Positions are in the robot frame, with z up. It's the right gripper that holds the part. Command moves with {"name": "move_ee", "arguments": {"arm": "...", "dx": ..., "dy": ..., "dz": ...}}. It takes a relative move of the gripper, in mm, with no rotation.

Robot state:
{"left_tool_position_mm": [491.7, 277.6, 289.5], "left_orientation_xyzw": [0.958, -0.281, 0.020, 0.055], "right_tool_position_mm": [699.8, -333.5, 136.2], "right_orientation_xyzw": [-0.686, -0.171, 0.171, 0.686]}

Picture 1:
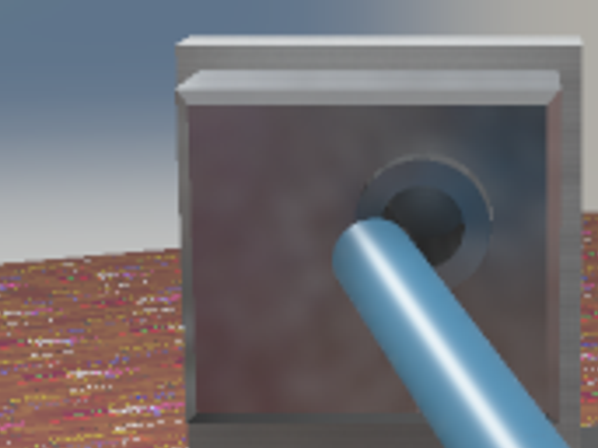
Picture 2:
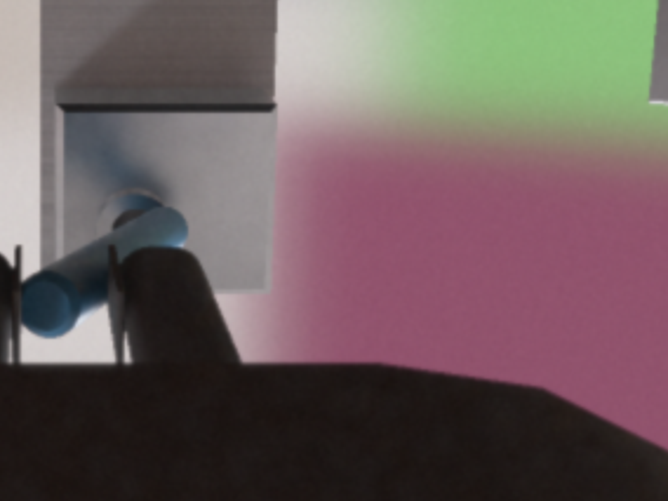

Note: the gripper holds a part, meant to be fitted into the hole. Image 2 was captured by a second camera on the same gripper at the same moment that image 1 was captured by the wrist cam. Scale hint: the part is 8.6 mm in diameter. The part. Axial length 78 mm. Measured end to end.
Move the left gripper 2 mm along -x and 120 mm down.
{"name": "move_ee", "arguments": {"arm": "left", "dx": -2.0, "dy": 0.0, "dz": -120.0}}
